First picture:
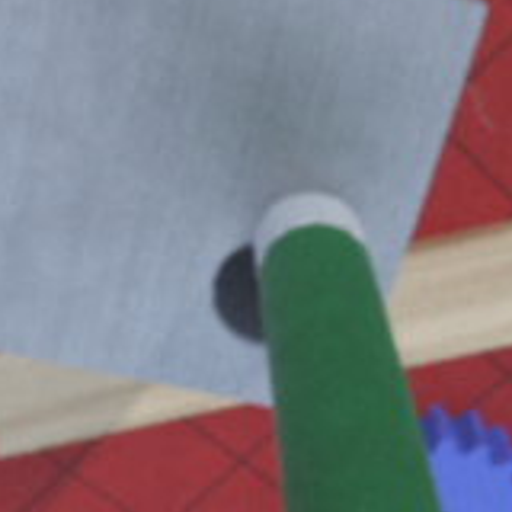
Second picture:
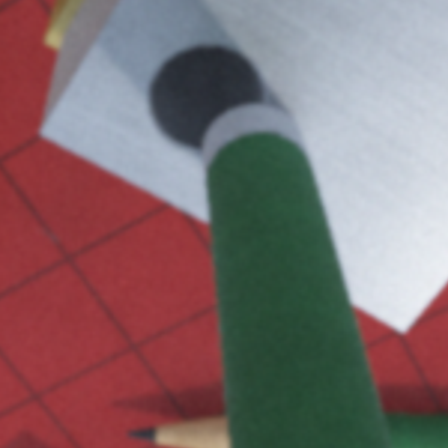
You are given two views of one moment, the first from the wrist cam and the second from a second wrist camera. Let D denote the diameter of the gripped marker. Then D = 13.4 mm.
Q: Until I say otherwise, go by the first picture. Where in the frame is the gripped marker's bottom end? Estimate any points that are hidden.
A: x=308, y=240

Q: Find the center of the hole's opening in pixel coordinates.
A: x=269, y=294

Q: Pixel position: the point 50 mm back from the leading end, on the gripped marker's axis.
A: x=355, y=478

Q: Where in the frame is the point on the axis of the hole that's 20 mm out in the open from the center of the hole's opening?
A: x=279, y=376

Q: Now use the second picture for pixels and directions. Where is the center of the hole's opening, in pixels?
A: x=208, y=100

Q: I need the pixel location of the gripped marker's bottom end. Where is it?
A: x=253, y=149

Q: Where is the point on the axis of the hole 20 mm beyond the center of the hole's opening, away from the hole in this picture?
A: x=216, y=165

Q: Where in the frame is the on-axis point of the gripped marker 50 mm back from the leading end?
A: x=295, y=371

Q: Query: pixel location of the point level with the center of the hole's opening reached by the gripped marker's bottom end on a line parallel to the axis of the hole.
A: x=253, y=149

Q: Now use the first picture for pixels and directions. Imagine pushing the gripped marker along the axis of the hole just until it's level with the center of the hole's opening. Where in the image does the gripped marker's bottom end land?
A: x=308, y=239

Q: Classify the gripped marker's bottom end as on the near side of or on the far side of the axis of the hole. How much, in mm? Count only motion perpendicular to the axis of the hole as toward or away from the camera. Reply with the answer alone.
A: Near side, 6.8 mm

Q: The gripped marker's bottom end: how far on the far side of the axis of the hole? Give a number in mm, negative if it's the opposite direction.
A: -6.8

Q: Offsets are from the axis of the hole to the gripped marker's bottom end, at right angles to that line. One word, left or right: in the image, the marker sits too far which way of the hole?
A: right

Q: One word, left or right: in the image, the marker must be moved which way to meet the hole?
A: left

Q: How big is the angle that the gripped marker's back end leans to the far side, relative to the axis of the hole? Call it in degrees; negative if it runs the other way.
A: 0

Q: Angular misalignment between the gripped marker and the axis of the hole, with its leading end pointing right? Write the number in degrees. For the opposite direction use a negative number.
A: 0

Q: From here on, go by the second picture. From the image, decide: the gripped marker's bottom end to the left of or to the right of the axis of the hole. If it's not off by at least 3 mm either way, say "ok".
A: Right

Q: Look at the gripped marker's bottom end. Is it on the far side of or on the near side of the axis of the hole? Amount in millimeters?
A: Far side, 7.7 mm

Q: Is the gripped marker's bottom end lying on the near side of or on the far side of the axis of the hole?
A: Far side
